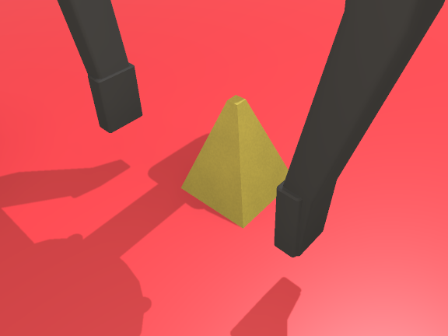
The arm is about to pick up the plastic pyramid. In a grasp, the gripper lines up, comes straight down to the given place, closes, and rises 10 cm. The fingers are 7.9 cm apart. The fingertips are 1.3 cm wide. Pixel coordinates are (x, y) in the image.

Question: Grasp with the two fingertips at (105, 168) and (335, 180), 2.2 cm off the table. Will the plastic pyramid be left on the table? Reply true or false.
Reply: true
